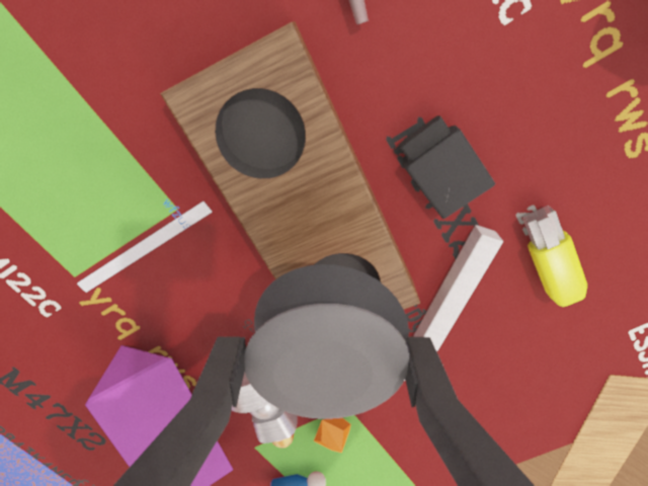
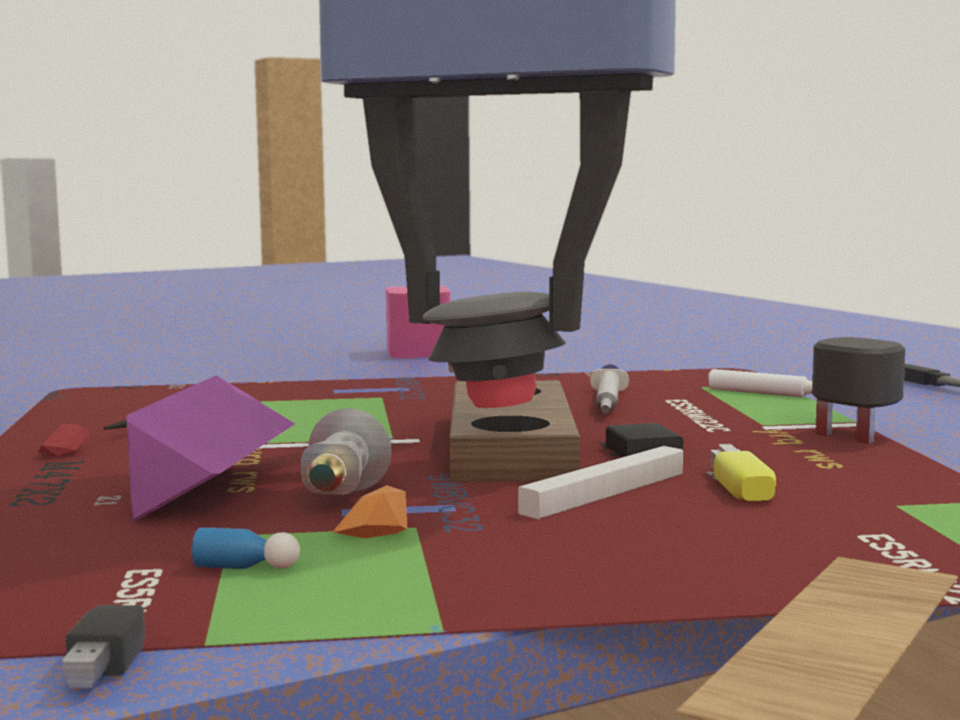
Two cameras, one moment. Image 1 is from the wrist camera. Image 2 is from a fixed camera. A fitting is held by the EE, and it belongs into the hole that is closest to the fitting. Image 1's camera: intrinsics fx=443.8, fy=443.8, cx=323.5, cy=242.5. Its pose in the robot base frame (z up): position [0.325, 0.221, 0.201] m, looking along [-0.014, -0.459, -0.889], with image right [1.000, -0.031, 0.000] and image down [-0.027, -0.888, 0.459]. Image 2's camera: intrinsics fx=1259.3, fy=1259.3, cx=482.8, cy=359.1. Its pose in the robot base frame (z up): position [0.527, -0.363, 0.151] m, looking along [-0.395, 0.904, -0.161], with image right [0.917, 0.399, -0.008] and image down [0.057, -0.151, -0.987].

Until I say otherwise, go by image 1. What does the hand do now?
Tilt the fitting's rear end 7.1° to the right, pivoting on its leading end. Move the fitting 3.2 mm to the right. Then push it straight in.
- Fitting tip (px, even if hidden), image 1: (335, 297)
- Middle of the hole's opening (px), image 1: (342, 286)
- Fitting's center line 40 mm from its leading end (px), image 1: (324, 365)
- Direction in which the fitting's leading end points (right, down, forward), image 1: [0.12, -0.46, 0.88]
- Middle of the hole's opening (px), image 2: (510, 423)
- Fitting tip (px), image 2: (503, 402)
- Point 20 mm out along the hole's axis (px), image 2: (510, 376)
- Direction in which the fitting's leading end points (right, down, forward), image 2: [0.12, 0.99, 0.11]
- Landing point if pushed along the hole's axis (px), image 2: (503, 422)
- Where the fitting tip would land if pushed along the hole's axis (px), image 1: (335, 286)
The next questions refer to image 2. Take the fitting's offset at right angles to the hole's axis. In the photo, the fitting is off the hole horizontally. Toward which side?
The left side
